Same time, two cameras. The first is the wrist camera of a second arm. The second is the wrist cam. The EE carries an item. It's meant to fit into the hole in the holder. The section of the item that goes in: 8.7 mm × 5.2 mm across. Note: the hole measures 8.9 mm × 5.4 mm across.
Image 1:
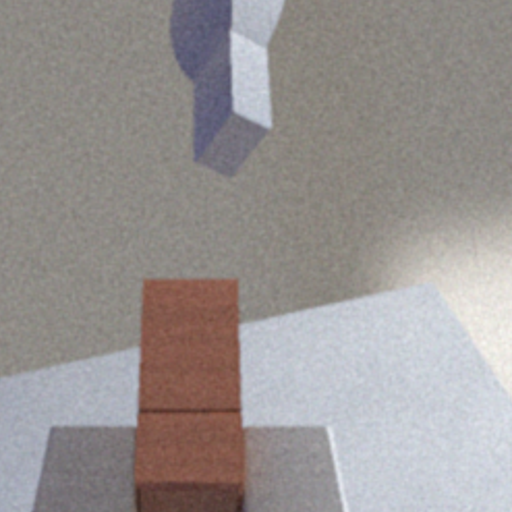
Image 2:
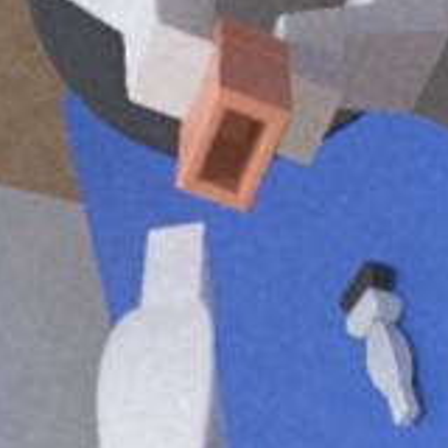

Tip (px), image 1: (232, 146)
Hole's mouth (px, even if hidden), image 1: (190, 319)
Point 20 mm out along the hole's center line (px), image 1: (190, 185)
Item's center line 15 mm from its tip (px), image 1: (229, 68)
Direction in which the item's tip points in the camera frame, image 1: [-0.04, 0.82, -0.57]
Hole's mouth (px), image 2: (233, 153)
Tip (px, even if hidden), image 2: (182, 265)
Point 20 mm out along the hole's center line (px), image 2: (232, 233)
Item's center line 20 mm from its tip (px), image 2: (175, 372)
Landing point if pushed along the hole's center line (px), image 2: (190, 148)
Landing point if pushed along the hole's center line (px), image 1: (237, 327)
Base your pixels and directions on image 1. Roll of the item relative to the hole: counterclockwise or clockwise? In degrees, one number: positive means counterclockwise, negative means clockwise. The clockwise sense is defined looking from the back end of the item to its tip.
+30
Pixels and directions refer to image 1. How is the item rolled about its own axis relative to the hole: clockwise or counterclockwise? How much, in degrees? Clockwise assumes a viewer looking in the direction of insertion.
30° counterclockwise
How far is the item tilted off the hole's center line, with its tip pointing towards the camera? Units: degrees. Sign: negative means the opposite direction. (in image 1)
0
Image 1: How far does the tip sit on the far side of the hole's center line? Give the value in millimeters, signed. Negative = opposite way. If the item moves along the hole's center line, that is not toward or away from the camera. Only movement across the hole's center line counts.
+1.4
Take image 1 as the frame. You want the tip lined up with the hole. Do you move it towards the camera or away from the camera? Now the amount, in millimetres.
1.4 mm towards
